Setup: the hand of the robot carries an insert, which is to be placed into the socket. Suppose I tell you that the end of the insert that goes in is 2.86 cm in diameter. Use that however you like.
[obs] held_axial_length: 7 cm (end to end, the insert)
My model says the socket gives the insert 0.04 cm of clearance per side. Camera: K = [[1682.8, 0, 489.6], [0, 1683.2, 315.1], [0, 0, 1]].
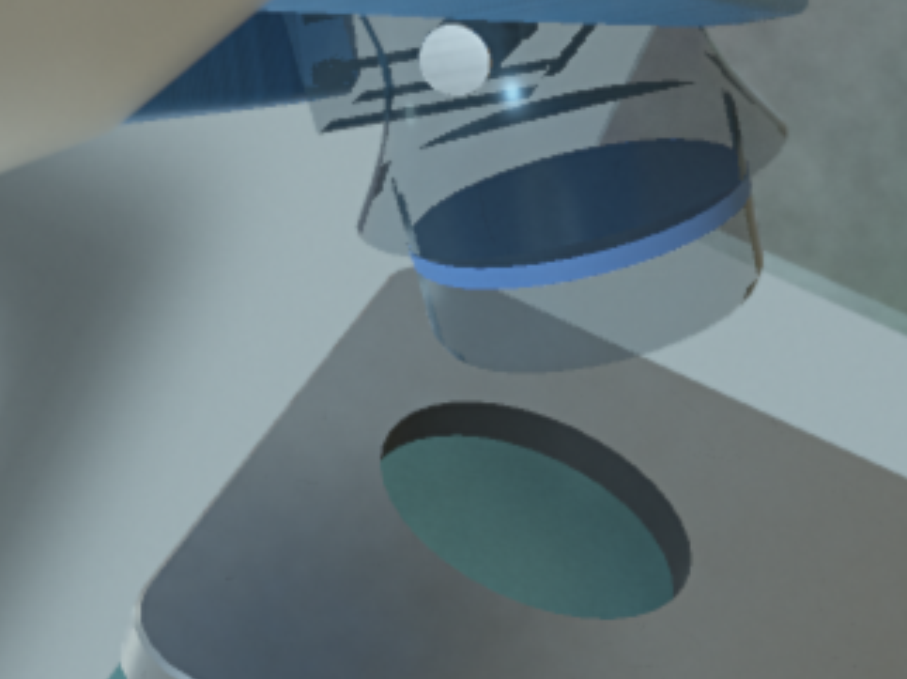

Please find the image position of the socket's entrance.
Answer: [538, 502]

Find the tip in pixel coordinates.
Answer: [599, 301]

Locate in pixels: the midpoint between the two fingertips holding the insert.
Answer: [531, 3]

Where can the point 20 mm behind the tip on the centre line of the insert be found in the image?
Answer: [546, 75]

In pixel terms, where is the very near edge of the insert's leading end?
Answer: [566, 370]

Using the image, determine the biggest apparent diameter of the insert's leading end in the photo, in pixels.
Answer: 322 px

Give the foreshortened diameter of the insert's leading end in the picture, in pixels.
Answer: 115 px

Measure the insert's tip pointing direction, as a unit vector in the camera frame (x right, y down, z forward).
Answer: [0.24, 0.91, 0.35]

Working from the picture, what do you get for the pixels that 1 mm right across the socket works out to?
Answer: 11.3

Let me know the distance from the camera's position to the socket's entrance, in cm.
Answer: 15.1 cm

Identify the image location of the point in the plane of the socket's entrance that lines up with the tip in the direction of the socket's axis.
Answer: [519, 478]

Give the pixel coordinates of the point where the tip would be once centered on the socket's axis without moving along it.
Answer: [620, 324]

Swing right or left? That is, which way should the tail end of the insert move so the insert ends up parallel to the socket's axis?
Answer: Right

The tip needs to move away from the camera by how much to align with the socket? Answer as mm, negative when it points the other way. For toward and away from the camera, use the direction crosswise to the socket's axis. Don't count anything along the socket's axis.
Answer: -2.2

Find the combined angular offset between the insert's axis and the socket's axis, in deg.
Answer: 35°

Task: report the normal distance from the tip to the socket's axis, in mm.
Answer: 3.3 mm
